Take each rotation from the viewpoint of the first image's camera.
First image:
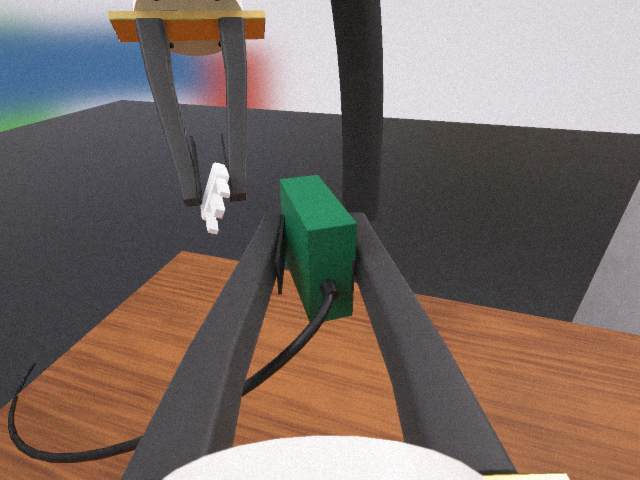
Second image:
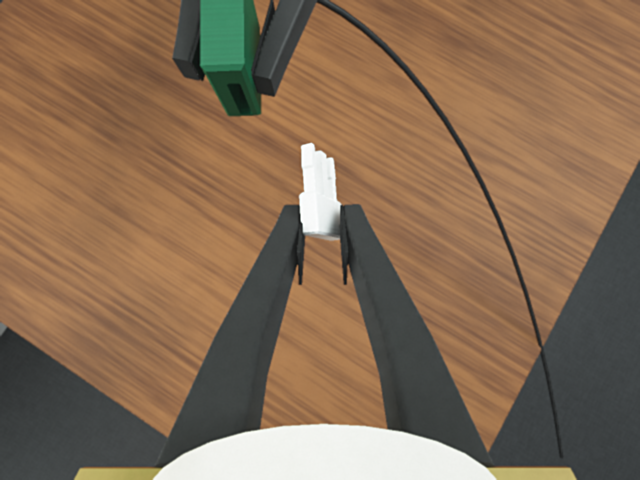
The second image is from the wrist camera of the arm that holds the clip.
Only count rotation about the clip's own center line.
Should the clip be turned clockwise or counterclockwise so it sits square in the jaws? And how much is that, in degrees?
Counterclockwise, 24°
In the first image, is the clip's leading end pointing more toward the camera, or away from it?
Toward
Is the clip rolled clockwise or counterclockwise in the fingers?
Clockwise
